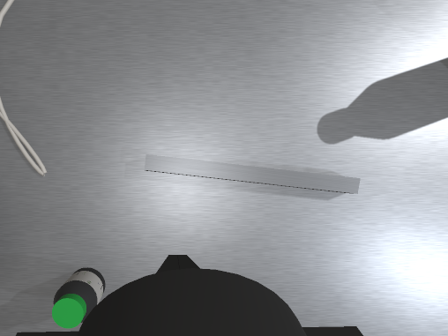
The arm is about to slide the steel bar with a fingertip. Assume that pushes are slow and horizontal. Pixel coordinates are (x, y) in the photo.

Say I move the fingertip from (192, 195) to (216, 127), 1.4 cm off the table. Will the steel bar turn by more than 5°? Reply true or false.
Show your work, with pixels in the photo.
In the photo, it goes mostly up.
The center of mass is at (250, 174).
The push's line passes left of the center of mass.
Pushing up, left of the center of mass, turns it clockwise.
Answer: true
